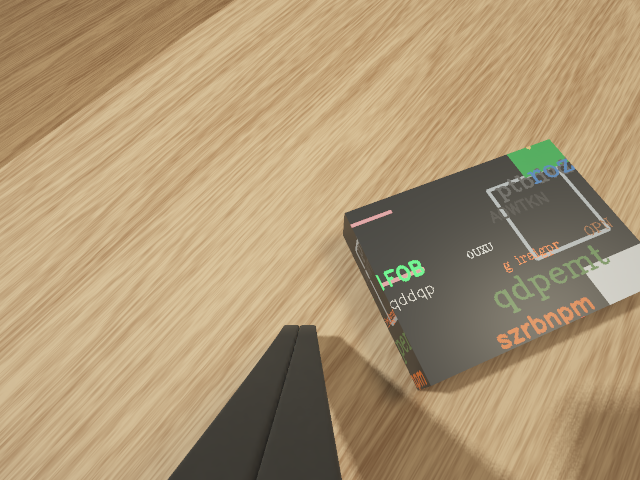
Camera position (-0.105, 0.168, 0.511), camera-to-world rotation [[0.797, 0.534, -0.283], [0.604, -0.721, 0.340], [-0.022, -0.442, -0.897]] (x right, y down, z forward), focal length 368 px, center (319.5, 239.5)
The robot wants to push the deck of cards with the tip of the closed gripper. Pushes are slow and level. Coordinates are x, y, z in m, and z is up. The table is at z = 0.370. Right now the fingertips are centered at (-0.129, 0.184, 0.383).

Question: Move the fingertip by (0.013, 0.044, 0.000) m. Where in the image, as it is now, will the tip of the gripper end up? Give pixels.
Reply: (399, 259)

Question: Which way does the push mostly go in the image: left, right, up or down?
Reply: right

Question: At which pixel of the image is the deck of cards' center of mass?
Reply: (489, 253)

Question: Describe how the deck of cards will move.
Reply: It slides, and turns clockwise by about 5° (seen from above).
